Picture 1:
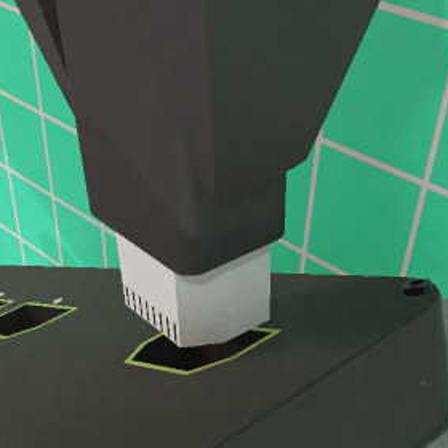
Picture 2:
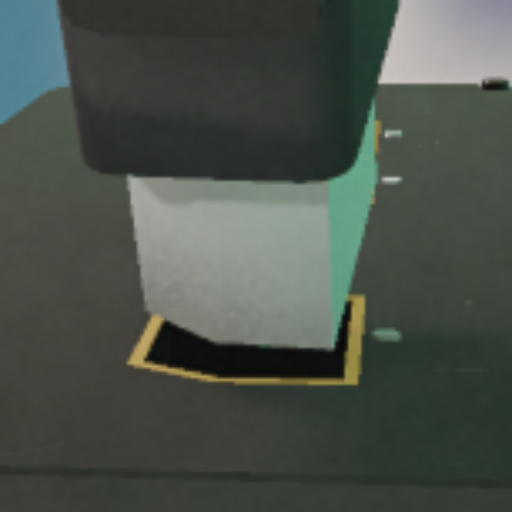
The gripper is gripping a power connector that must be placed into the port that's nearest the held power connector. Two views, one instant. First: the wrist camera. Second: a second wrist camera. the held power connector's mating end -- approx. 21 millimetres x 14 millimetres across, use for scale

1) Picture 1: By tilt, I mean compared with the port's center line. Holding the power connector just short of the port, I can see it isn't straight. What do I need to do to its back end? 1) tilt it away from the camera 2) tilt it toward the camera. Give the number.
1
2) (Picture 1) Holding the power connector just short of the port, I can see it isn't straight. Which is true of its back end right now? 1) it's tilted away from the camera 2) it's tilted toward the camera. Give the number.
2
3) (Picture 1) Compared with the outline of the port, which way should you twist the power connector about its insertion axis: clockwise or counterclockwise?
Twist it counterclockwise.
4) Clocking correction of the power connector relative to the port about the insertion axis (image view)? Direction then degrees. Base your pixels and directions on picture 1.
CCW 7 deg
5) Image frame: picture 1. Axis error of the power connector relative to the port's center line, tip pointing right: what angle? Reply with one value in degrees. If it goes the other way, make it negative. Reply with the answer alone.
-10
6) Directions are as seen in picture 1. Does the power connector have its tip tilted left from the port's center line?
yes
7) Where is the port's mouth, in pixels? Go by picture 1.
[193, 346]
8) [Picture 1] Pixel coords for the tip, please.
[189, 308]
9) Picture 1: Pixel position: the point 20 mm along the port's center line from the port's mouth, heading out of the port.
[156, 219]
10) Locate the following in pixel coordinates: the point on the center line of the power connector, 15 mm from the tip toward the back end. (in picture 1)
[183, 217]
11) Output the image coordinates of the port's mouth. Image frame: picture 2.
[252, 335]
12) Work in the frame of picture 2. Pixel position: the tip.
[261, 259]
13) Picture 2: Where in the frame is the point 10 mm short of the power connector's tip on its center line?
[252, 136]
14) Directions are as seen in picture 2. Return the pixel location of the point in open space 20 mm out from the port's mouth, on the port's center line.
[251, 57]
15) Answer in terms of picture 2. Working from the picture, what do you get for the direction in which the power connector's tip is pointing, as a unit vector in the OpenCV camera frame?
[0.07, 0.69, 0.72]
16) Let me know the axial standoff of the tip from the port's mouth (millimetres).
6.0
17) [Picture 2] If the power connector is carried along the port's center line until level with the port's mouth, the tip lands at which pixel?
[261, 338]
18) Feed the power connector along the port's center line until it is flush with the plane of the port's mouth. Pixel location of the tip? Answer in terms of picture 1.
[200, 344]
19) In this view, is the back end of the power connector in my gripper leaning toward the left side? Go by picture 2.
Yes
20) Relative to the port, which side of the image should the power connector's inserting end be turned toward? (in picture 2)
Left
